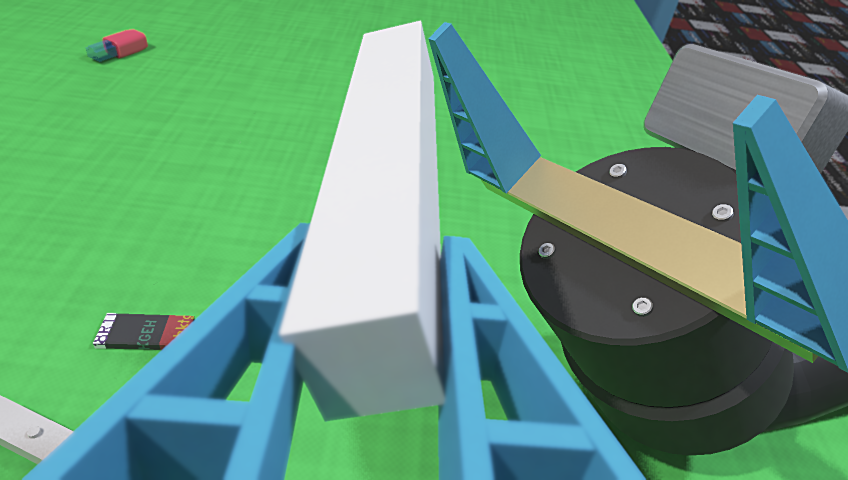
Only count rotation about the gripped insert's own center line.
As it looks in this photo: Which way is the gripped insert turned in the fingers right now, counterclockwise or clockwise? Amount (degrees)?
19° counterclockwise
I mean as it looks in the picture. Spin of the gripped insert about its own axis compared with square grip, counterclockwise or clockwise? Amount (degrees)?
19° counterclockwise
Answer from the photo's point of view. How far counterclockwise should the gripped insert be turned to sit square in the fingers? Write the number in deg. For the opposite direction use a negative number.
-19
